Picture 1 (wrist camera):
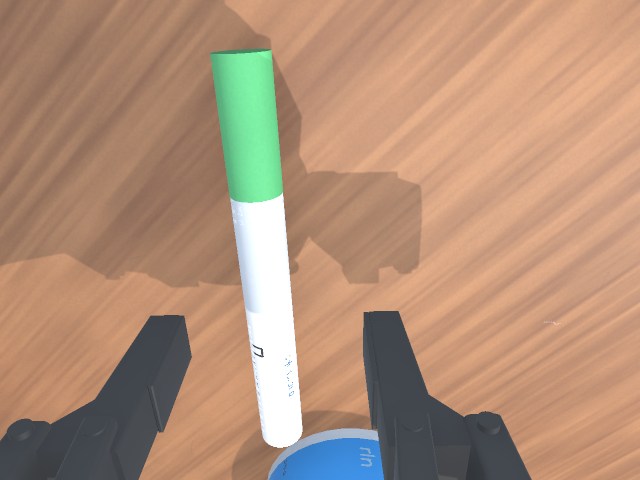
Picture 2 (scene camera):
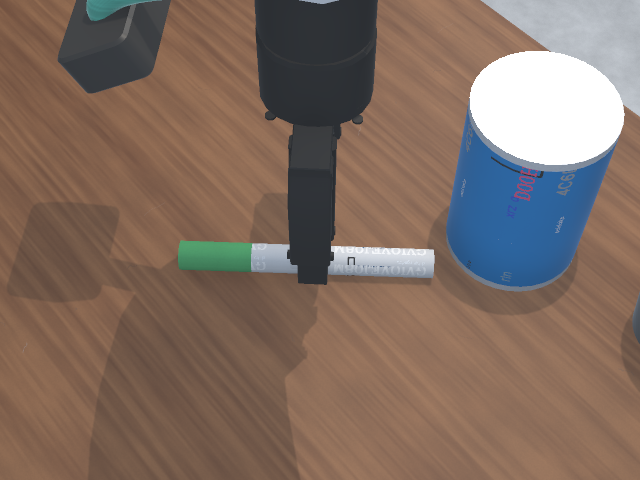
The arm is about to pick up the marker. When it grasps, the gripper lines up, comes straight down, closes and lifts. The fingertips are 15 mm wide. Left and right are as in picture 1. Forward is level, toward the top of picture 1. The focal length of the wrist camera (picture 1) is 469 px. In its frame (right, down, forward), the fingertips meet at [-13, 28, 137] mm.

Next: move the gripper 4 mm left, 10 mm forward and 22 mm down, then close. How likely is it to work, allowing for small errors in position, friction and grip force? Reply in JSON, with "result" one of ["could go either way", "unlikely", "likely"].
{"result": "could go either way"}
